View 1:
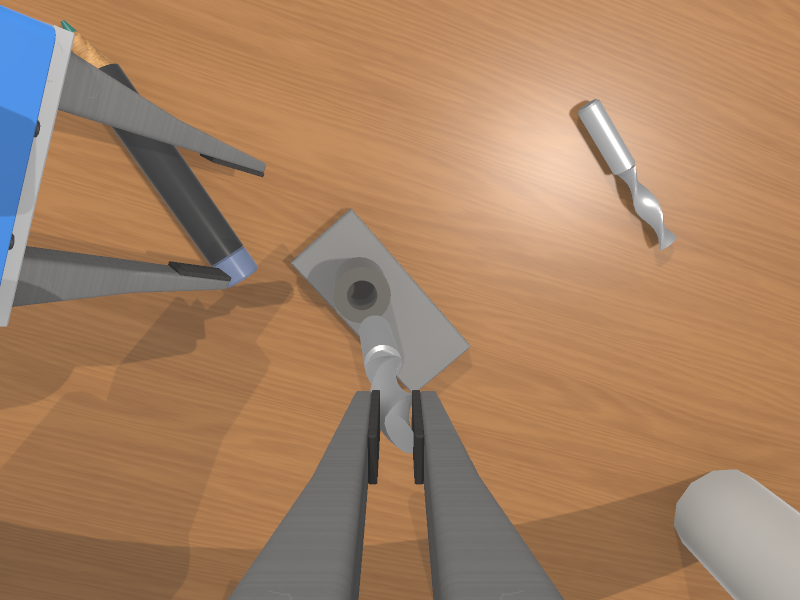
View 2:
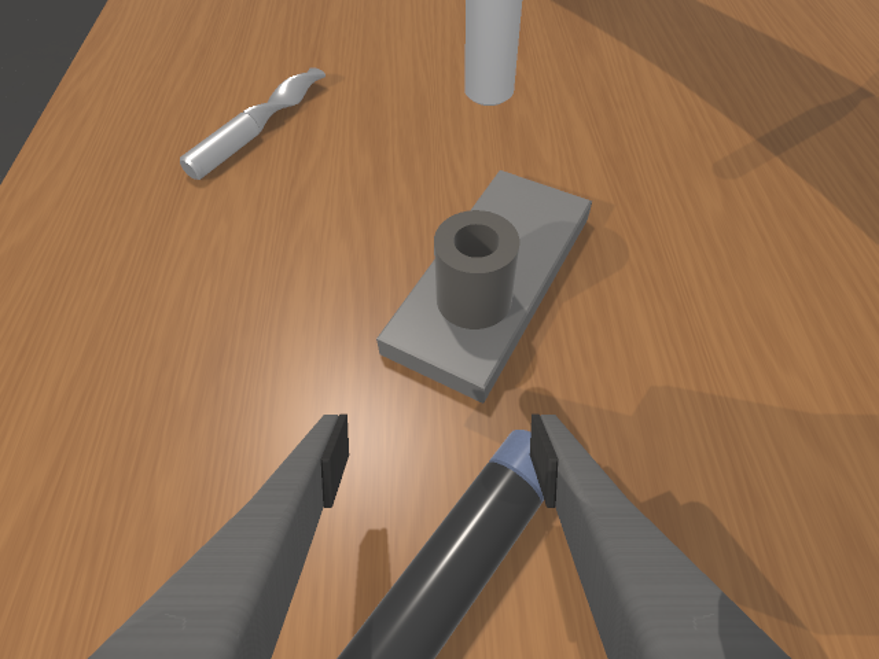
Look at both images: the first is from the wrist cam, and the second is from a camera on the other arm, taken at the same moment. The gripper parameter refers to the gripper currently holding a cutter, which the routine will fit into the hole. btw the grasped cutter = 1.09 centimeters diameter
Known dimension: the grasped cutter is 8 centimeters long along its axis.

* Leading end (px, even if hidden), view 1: (374, 329)
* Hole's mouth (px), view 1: (362, 295)
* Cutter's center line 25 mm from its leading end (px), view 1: (380, 352)
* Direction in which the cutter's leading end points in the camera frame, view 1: [-0.11, -0.24, 0.97]
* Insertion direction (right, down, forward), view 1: [-0.11, -0.24, 0.97]
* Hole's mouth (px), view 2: (476, 240)
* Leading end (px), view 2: (488, 94)
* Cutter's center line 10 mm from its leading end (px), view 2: (491, 50)
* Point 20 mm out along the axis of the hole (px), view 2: (479, 185)
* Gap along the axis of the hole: 43.8 mm
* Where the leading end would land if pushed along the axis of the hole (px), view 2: (481, 233)
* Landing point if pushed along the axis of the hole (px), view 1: (367, 300)

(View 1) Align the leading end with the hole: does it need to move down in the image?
No

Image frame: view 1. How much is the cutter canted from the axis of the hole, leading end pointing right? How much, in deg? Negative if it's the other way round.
0

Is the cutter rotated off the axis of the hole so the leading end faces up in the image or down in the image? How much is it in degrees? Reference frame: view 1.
0°

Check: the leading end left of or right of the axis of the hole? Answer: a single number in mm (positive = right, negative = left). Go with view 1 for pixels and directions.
2.1
